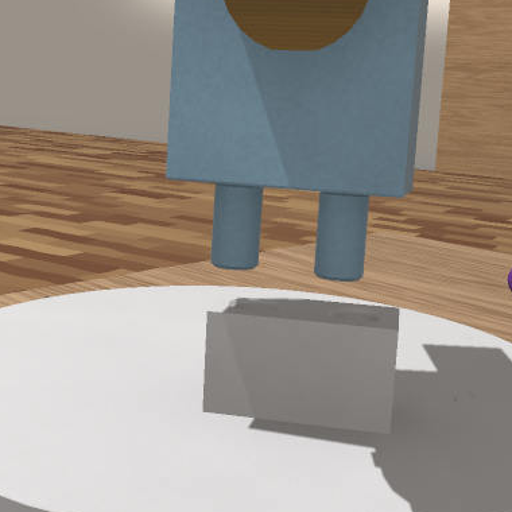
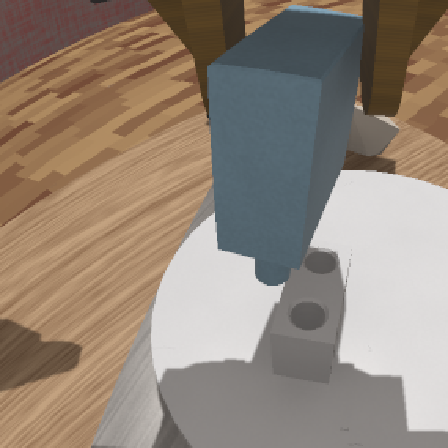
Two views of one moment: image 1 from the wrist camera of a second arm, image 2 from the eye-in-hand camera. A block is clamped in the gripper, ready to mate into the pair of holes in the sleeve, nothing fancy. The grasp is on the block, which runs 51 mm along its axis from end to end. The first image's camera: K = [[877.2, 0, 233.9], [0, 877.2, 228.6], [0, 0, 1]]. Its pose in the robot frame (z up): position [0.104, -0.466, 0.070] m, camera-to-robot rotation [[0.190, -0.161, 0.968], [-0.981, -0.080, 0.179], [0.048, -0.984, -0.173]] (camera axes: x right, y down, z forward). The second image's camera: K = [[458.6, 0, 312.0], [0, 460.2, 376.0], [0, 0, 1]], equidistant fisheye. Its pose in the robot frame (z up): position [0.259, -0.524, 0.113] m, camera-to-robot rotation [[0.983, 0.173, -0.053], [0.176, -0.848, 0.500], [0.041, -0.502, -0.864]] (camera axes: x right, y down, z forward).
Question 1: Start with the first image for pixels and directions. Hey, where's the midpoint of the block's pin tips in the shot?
[285, 272]
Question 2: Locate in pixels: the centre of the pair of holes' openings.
[305, 309]
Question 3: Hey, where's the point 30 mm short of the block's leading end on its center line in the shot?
[298, 84]
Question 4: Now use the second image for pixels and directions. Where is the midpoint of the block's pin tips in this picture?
[284, 248]
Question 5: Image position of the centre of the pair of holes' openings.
[314, 285]
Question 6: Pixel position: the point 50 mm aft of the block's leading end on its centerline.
[302, 36]
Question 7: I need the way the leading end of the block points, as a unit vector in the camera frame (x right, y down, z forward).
[-0.10, 0.49, 0.87]
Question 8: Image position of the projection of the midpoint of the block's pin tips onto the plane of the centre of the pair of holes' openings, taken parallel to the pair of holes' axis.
[284, 271]
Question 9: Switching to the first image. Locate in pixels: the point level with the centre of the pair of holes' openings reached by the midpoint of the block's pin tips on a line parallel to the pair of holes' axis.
[282, 319]
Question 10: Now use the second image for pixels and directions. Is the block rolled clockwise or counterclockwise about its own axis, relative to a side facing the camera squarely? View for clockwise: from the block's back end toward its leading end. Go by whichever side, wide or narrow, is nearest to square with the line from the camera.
Clockwise
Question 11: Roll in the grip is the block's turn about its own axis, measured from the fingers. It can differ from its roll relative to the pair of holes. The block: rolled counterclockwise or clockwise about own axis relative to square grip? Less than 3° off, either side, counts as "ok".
Clockwise
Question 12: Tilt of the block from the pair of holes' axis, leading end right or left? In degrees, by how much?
Left, 3°
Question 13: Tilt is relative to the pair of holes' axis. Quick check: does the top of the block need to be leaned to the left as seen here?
Yes.
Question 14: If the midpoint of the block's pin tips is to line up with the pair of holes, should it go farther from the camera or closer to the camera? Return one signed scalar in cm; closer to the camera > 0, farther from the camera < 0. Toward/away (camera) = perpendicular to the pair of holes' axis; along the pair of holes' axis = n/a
0.4
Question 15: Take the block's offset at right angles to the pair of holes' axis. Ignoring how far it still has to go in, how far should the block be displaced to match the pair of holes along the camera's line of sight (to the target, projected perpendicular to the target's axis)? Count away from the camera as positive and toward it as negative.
-4 mm
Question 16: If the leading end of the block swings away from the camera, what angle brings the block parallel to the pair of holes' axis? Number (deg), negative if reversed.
-1
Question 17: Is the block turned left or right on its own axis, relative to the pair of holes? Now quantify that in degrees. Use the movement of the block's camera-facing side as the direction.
Left, 5°
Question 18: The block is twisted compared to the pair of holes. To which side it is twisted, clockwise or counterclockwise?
Clockwise
